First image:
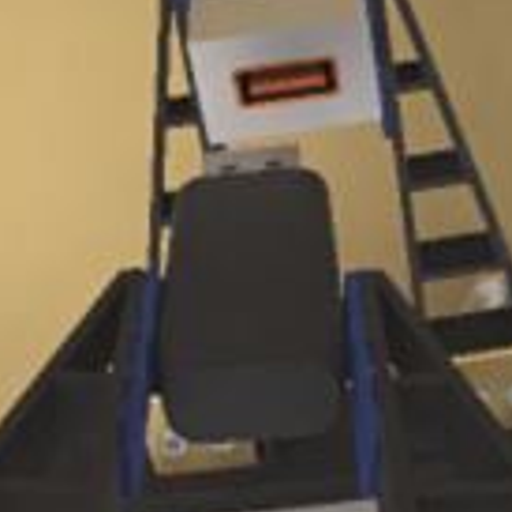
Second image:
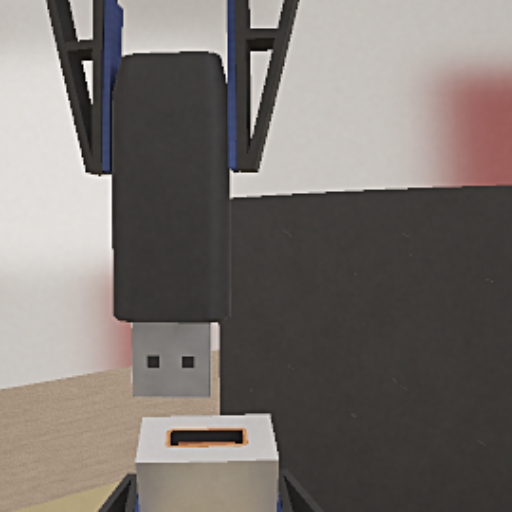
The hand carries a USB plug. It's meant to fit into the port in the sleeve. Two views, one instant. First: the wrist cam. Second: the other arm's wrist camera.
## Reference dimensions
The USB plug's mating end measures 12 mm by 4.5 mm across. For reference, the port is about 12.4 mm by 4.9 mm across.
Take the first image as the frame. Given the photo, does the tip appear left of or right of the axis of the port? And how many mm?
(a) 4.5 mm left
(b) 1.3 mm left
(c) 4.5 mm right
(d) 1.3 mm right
a

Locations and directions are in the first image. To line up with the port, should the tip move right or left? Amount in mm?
right, 4.5 mm

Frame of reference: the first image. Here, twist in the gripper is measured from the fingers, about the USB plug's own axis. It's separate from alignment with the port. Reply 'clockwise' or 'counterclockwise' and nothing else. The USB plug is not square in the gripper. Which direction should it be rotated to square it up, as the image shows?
clockwise

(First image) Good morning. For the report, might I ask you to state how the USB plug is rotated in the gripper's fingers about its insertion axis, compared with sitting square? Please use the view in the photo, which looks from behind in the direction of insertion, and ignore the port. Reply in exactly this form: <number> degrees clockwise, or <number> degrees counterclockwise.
6 degrees counterclockwise

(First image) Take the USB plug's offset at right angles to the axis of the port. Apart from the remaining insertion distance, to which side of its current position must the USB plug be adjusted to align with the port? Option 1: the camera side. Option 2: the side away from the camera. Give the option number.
1

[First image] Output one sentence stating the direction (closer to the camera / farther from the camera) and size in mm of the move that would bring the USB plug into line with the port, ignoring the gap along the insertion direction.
Move it 5.1 mm closer to the camera.

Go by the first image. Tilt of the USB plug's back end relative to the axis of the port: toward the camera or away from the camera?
toward
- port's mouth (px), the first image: (286, 82)
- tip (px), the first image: (253, 164)
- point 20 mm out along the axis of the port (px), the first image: (291, 174)
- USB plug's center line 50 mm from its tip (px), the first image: (251, 390)
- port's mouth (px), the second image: (206, 437)
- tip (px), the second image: (172, 394)
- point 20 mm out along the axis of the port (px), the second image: (203, 327)
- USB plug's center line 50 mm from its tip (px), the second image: (171, 71)
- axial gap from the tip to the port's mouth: 10.5 mm
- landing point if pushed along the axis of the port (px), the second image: (175, 451)
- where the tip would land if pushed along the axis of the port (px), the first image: (252, 117)

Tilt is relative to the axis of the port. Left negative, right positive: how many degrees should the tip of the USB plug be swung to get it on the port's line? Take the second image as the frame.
2°
